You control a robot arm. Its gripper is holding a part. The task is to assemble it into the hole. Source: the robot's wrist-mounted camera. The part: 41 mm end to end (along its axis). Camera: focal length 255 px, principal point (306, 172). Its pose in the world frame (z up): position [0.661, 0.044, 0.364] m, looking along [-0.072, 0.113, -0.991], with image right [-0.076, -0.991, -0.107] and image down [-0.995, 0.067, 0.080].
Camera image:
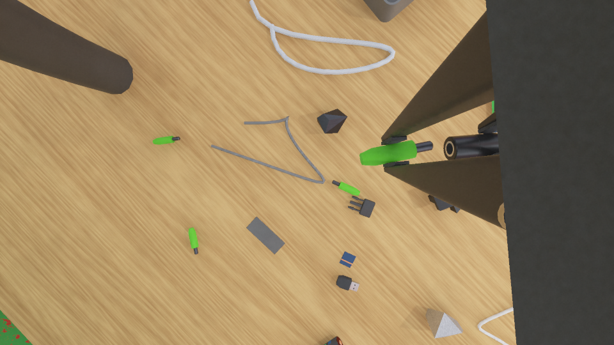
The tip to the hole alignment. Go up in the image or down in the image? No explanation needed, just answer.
Down
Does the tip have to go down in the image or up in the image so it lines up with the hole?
Down
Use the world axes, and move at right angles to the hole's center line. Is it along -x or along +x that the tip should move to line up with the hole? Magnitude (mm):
-x, 2.7 mm
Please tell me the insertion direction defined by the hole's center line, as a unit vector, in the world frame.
[0.01, -0.99, -0.11]
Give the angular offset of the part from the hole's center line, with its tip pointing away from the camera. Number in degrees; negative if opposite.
0
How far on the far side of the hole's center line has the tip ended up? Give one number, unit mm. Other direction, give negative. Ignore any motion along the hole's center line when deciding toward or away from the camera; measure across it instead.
8.6
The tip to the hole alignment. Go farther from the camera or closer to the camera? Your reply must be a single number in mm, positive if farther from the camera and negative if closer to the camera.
-8.6
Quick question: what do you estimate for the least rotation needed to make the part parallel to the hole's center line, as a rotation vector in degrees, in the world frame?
[-1, 1, -7]
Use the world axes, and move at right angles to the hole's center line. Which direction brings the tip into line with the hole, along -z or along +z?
+z
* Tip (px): (431, 145)
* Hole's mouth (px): (449, 148)
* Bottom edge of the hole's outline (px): (449, 154)
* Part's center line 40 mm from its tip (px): (362, 159)
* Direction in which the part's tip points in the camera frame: [0.98, -0.20, -0.01]
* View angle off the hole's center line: 61°
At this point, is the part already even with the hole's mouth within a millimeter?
No
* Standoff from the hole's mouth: 5.4 mm
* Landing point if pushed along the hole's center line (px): (441, 144)
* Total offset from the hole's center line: 9.0 mm
